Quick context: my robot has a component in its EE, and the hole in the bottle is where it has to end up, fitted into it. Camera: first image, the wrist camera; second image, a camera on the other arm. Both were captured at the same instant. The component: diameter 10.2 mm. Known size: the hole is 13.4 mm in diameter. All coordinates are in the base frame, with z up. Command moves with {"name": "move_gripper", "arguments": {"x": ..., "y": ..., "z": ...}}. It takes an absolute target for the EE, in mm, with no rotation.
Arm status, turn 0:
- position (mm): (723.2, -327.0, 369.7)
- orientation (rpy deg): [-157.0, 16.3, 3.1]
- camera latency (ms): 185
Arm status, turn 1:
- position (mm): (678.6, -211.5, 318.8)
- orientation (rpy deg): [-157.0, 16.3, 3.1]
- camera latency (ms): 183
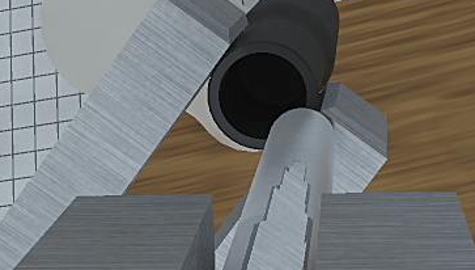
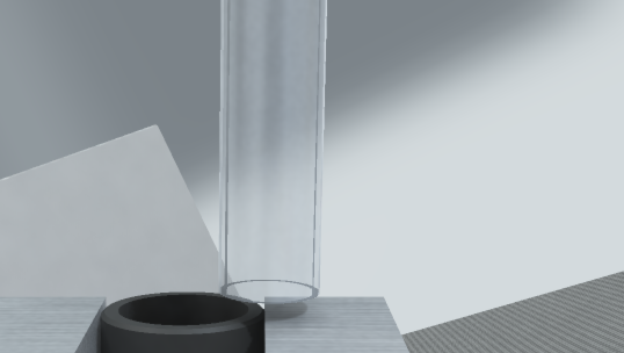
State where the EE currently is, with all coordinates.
(678.6, -211.5, 318.8)
